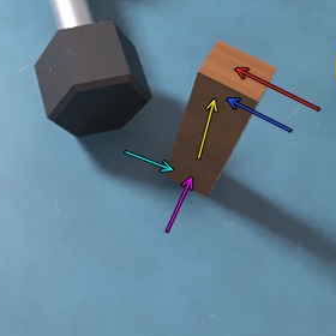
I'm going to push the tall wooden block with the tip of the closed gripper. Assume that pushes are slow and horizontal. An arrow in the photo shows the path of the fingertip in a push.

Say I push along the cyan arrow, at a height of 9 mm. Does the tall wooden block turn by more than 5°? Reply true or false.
true
